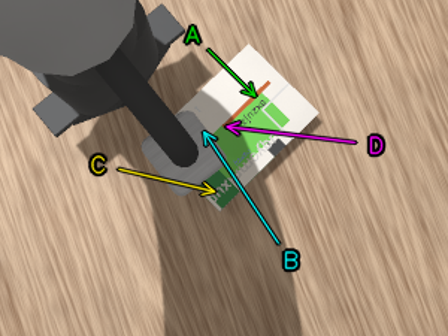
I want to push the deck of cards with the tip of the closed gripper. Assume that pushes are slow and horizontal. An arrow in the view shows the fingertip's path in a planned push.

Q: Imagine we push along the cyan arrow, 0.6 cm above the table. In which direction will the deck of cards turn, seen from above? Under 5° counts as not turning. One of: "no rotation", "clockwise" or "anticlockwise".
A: clockwise
